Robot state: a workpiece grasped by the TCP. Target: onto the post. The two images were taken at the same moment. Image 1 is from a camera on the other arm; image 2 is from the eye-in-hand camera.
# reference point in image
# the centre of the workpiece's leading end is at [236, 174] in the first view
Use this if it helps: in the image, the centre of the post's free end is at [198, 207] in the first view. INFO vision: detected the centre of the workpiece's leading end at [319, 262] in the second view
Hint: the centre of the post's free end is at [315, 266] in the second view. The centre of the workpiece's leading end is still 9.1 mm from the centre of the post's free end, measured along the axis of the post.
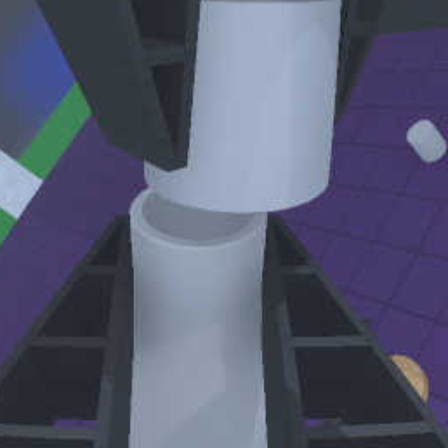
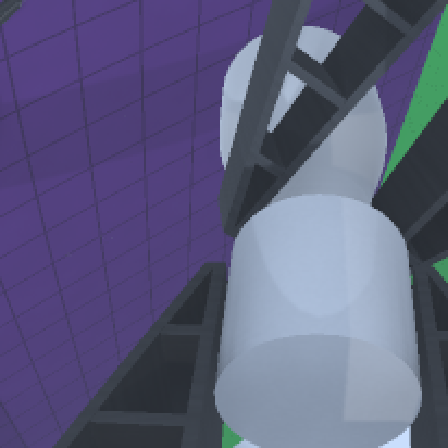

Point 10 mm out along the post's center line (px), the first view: [198, 147]
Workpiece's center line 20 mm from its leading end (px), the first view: [239, 24]
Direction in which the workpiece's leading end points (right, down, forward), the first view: [0.01, 0.87, 0.49]
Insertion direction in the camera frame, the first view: [0.00, 0.81, 0.59]
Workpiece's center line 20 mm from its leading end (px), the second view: [318, 375]
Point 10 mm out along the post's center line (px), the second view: [319, 309]
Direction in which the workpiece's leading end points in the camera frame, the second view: [0.02, -0.71, 0.70]
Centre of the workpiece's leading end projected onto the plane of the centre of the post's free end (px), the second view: [315, 224]
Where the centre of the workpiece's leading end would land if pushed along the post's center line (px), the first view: [233, 231]

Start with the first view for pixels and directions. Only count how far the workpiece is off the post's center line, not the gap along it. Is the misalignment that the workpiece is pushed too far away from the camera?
No

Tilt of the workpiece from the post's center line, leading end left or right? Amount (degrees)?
Right, 1°

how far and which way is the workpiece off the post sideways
5 mm right

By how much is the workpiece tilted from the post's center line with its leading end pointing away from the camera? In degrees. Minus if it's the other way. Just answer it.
-7
